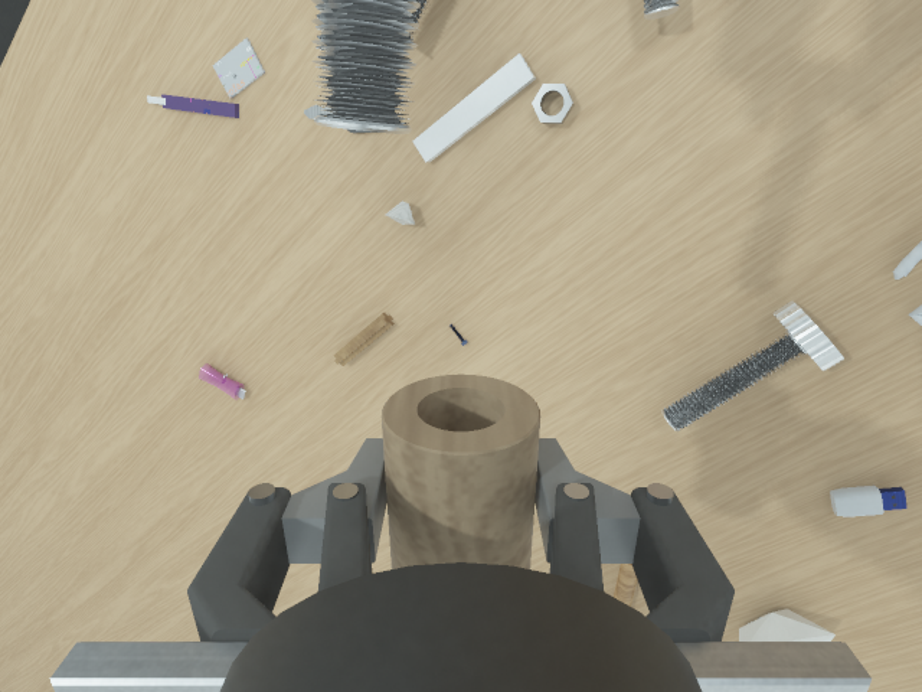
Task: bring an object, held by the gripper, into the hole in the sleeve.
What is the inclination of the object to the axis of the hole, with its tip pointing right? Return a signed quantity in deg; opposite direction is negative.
-6

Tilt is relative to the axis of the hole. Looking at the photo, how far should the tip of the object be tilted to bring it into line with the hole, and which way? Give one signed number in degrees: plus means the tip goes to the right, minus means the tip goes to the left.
6°
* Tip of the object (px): [363, 129]
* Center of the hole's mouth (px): [461, 408]
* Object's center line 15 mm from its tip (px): [366, 21]
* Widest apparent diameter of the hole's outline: 88 px
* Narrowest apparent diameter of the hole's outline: 44 px
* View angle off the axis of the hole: 60°
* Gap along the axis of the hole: 51 mm
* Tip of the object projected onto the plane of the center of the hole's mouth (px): [382, 409]
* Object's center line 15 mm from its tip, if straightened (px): [356, 20]
